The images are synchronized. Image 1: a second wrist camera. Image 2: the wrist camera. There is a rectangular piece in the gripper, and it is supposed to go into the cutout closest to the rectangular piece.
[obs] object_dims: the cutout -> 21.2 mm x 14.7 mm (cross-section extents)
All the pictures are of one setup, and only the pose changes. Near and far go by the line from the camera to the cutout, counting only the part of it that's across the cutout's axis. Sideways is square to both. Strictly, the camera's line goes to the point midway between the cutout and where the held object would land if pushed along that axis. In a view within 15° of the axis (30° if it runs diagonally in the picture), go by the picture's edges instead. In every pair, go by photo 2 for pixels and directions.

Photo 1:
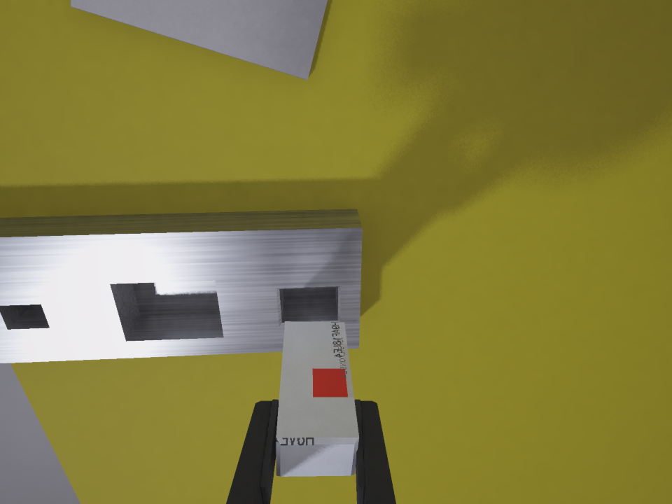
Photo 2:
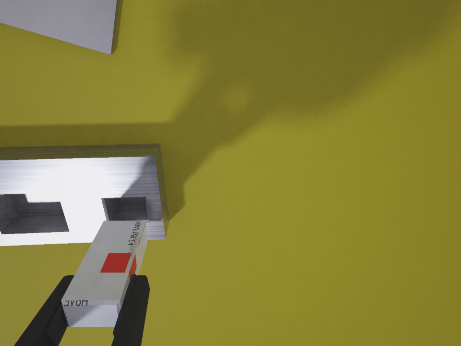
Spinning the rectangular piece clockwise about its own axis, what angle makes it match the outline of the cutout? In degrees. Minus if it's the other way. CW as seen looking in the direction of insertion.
-4

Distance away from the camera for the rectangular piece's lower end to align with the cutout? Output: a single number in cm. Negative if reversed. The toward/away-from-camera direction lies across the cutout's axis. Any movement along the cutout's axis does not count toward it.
-0.5

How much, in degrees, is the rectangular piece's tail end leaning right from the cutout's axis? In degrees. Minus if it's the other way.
0

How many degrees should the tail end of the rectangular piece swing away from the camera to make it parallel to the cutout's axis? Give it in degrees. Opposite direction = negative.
0

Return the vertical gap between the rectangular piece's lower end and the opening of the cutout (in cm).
0.9 cm

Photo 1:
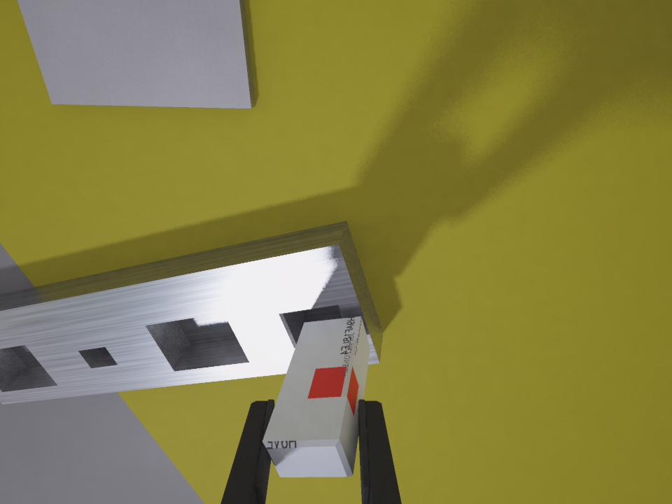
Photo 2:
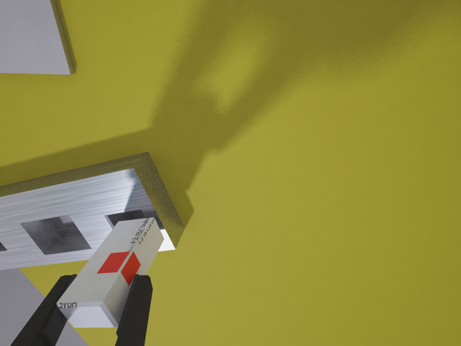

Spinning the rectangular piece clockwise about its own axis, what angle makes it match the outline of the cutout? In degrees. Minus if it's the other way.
-3

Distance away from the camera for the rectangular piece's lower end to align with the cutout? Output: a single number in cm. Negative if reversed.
0.6

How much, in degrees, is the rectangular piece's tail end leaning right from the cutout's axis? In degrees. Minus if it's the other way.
0

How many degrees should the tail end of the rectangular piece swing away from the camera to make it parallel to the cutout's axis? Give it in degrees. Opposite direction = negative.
1

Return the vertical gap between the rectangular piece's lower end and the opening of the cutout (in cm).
0.3 cm
